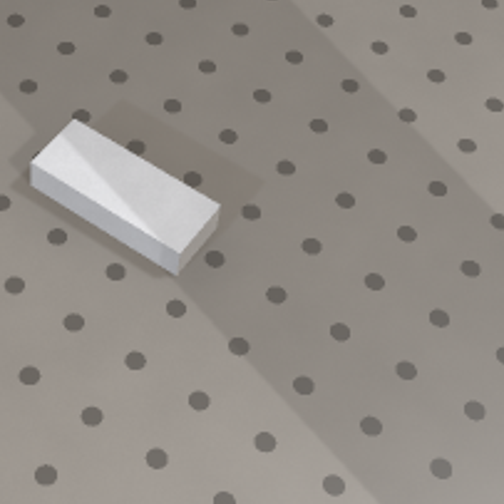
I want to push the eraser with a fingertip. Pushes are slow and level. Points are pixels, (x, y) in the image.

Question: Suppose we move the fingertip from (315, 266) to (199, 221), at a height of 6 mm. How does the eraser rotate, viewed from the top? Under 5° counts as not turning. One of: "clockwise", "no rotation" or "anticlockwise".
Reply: no rotation
